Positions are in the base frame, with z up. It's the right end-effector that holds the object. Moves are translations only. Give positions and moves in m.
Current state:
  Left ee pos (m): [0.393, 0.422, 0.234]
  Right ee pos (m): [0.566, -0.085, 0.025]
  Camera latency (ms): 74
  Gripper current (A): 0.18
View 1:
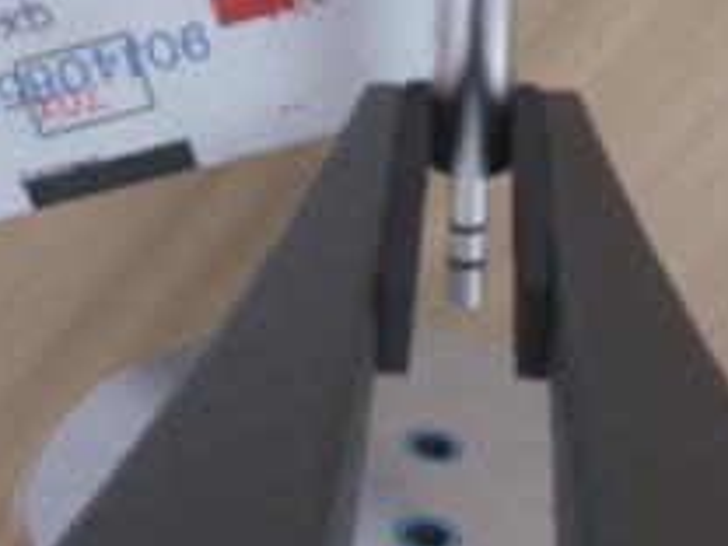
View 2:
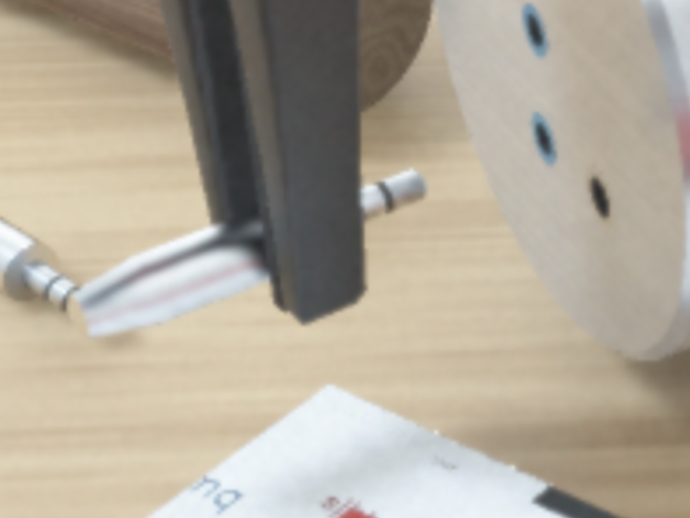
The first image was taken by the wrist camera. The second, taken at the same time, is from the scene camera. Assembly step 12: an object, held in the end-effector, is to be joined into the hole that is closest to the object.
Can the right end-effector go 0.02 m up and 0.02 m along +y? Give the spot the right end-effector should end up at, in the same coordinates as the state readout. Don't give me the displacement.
[0.566, -0.065, 0.045]
